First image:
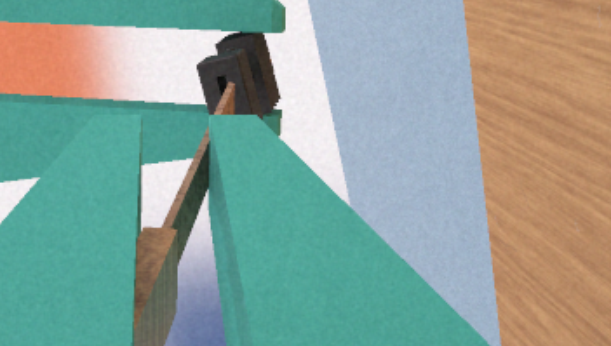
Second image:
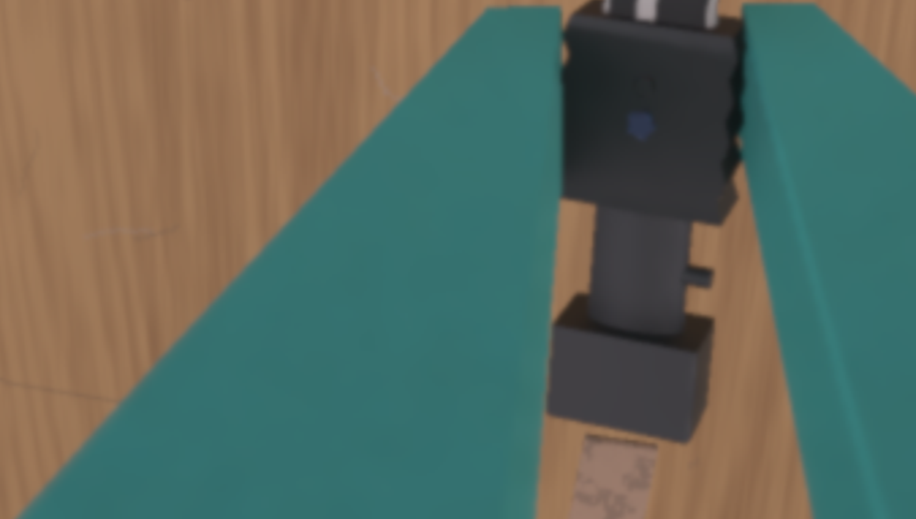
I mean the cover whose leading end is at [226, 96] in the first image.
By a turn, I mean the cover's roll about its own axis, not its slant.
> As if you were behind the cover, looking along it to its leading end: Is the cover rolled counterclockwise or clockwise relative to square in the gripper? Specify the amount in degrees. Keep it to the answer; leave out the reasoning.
16.4° clockwise

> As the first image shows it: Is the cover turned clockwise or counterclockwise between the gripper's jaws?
Counterclockwise

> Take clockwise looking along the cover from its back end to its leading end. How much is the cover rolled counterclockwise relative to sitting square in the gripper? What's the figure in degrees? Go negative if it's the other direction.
-16.4

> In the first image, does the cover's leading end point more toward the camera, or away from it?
Toward

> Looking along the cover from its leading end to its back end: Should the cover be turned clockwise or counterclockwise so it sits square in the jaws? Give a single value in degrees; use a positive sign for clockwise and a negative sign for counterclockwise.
16.4
